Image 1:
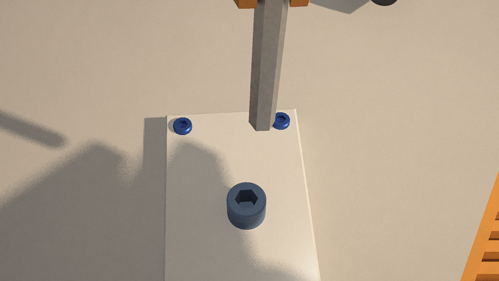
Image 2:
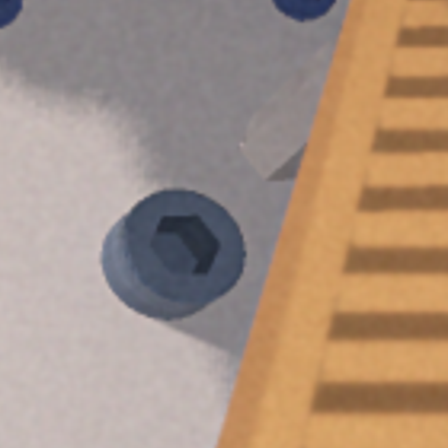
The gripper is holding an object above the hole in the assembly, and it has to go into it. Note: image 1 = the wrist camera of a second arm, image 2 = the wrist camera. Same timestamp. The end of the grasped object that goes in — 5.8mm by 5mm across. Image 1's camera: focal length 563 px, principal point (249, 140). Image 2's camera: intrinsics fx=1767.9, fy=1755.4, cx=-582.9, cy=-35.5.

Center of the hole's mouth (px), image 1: (246, 198)
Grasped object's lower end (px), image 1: (261, 122)
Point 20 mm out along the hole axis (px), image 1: (246, 159)
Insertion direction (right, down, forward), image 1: [-0.01, 0.56, 0.83]
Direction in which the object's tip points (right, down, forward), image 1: [-0.03, 0.55, 0.84]
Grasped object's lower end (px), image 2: (277, 148)
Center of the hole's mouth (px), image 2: (185, 244)
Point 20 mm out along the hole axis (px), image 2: (259, 187)
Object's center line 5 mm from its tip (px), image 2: (300, 127)
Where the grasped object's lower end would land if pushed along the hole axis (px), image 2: (148, 253)
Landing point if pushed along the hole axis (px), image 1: (258, 195)
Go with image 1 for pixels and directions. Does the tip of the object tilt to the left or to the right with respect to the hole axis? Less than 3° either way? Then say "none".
none
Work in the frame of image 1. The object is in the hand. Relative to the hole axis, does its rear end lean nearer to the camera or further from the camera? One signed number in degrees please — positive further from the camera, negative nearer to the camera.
-0.8
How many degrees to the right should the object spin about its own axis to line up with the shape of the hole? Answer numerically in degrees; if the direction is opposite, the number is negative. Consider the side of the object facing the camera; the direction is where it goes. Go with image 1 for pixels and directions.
0.6
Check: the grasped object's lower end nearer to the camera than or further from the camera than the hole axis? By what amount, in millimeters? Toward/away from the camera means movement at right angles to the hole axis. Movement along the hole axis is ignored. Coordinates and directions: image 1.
Further, 1.0 mm
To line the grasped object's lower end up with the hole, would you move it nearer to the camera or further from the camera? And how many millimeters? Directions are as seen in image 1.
Nearer, 1.0 mm
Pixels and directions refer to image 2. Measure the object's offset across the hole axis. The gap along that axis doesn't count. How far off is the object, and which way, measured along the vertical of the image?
0.7 mm toward the bottom
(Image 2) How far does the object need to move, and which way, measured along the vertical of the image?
0.7 mm toward the top
